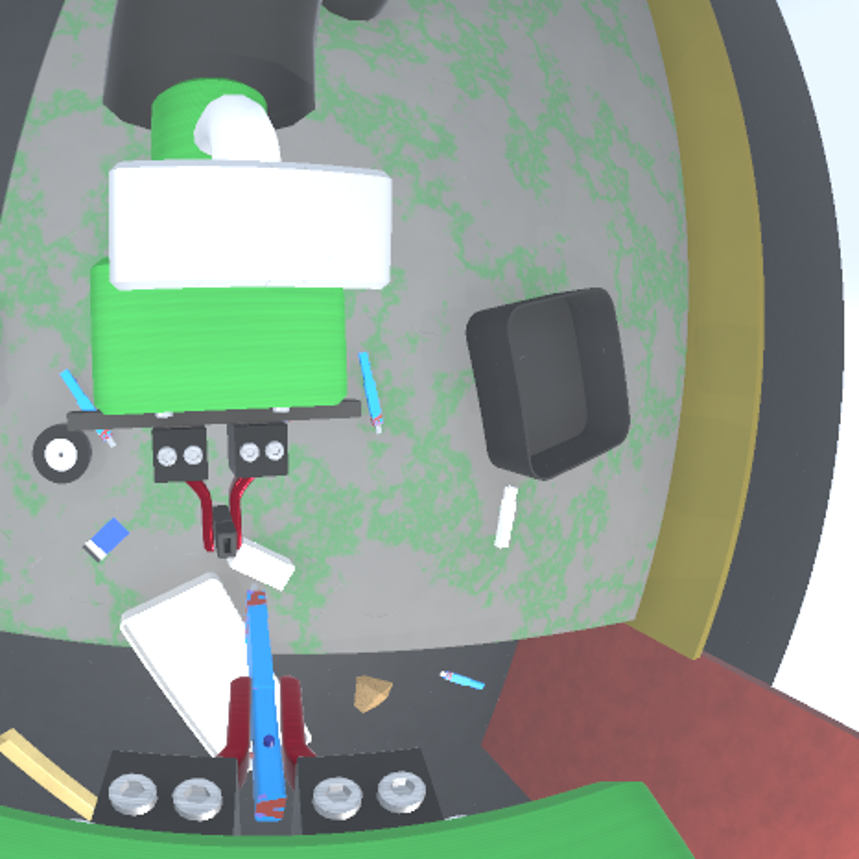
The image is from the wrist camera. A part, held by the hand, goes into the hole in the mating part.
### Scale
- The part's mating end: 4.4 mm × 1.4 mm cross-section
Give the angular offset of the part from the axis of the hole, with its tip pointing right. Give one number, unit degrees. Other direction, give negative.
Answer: 6.7

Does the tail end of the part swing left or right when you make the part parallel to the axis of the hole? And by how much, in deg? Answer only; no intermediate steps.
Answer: Right, 6.7°

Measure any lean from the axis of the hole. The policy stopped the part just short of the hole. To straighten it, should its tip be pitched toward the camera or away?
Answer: Its tip should be pitched toward the camera.

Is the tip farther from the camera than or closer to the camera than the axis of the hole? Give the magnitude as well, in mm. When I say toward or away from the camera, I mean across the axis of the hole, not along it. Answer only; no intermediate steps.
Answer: Closer, 0.8 mm

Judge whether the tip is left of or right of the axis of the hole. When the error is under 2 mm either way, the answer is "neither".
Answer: Right

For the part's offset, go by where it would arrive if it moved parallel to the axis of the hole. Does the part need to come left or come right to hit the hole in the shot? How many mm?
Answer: Left, 3.4 mm

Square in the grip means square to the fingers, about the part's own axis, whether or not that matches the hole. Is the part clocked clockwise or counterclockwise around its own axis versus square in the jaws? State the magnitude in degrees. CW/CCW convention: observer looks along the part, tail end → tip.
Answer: Hard to tell from this view: probably between 10.0° clockwise and 24.0° counterclockwise. I'd look again from closer, or from another side.

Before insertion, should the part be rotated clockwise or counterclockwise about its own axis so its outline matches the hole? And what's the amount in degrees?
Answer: Can't tell exactly from this view: probably between 14.0° clockwise and 21.0° counterclockwise. I'd look again from closer, or from another side.

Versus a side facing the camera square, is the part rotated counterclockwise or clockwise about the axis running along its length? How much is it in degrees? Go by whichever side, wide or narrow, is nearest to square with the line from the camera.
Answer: Hard to tell from this view: somewhere between 22.0° clockwise and 13.0° counterclockwise. A closer look or another angle would help.

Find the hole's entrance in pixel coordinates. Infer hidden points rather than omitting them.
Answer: (227, 546)

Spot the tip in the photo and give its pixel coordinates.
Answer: (253, 590)

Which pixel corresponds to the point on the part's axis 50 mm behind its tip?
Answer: (263, 725)

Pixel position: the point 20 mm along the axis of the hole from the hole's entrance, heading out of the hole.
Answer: (236, 578)

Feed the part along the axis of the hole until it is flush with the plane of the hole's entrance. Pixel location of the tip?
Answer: (237, 540)

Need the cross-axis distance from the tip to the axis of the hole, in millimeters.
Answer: 3.5 mm

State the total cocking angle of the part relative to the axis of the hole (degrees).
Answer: 7.9°
